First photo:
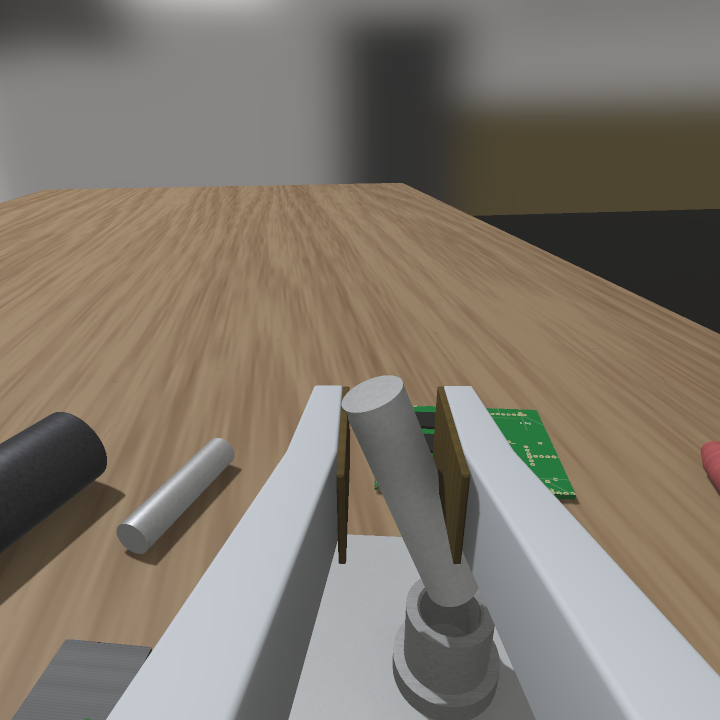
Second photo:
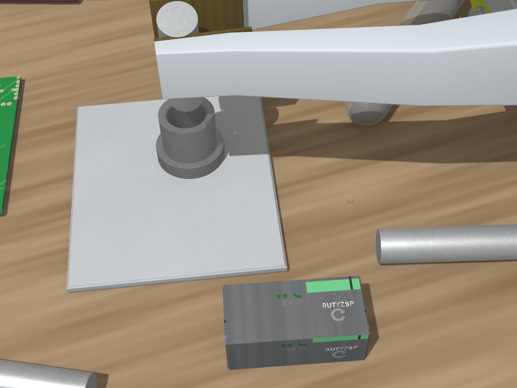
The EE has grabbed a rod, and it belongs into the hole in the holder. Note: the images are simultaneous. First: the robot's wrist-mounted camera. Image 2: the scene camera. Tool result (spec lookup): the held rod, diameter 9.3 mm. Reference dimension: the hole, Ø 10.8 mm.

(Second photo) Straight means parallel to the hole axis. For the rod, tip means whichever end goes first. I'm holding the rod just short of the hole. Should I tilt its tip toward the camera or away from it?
Toward the camera.
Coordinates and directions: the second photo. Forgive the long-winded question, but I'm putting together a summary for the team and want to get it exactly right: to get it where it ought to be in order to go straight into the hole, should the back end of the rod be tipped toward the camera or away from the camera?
Away
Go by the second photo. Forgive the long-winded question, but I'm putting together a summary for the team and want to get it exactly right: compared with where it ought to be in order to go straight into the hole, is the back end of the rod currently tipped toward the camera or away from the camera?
Toward
